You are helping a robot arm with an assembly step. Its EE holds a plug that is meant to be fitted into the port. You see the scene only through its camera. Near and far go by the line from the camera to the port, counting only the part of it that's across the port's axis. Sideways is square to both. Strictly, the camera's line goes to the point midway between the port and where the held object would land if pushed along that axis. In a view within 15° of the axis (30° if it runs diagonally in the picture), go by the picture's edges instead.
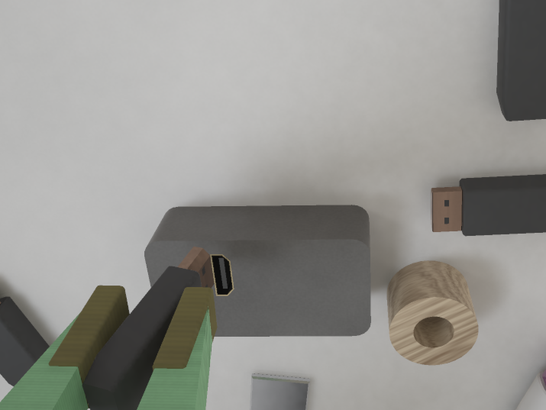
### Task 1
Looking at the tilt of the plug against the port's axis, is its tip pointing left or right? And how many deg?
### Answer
12.1 degrees right
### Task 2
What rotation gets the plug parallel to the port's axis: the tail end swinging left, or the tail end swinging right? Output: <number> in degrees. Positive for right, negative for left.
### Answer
12.1
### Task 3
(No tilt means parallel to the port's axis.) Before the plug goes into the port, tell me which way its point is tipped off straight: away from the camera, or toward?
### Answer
Toward
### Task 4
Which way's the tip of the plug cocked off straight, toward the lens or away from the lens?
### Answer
Toward
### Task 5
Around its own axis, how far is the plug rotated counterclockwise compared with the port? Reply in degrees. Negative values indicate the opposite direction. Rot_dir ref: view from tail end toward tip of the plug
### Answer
-1.9
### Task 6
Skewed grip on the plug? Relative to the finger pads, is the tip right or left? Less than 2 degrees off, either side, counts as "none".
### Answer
Right
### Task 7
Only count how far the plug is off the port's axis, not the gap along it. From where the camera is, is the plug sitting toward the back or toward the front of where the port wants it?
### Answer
front
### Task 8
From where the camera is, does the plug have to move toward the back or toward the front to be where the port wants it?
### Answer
back
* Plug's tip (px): [205, 267]
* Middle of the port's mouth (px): [222, 275]
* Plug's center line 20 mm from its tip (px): [165, 322]
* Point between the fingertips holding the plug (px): [158, 306]
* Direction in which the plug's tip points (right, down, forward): [0.27, -0.47, 0.84]
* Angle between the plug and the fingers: 15.3 degrees
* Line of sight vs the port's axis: 40.2 degrees
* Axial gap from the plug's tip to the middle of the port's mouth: 11 mm
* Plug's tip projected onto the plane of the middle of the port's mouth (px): [214, 243]
